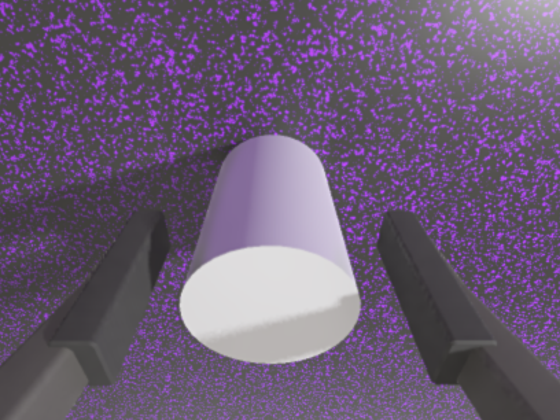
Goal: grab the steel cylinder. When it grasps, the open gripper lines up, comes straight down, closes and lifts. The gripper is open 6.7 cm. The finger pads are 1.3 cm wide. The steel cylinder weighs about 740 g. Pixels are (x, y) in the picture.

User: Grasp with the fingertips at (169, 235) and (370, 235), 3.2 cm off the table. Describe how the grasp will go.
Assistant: It's held firmly, and lifts cleanly.
